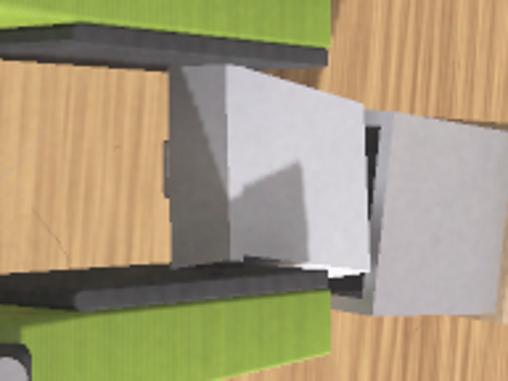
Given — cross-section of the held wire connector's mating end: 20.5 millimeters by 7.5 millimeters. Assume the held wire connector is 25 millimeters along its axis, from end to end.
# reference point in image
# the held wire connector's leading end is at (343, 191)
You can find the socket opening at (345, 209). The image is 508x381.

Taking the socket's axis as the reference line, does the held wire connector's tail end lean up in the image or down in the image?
up
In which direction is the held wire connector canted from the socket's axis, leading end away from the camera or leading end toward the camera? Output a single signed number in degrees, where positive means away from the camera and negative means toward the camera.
3
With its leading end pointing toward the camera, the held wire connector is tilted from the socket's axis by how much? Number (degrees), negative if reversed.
-3
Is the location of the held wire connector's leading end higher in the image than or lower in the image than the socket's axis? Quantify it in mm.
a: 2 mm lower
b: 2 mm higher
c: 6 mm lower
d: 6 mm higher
b
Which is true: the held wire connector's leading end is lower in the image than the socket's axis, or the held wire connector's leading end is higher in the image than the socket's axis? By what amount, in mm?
2 mm higher
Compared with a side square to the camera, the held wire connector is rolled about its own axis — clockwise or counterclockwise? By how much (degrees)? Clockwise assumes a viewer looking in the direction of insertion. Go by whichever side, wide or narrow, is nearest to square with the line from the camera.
18 deg counterclockwise
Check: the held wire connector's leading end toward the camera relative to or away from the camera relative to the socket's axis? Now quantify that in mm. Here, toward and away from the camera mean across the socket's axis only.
0 mm
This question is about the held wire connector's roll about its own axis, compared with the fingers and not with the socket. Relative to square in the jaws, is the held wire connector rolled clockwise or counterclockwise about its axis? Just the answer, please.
counterclockwise
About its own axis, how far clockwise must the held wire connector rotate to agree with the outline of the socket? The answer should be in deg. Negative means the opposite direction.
13
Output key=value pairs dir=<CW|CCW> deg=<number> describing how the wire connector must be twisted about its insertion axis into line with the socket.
dir=CW deg=13
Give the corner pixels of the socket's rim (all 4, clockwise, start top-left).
(329, 121), (380, 126), (361, 299), (311, 291)
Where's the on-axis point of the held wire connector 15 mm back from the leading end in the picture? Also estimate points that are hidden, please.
(259, 174)
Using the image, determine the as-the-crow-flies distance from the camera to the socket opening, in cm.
17.9 cm
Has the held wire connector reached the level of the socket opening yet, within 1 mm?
yes
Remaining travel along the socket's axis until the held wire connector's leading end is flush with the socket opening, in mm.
1 mm
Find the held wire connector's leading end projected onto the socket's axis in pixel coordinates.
(340, 209)
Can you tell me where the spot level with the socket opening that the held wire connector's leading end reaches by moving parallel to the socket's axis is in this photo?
(348, 192)
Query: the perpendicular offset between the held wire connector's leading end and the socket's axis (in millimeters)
2
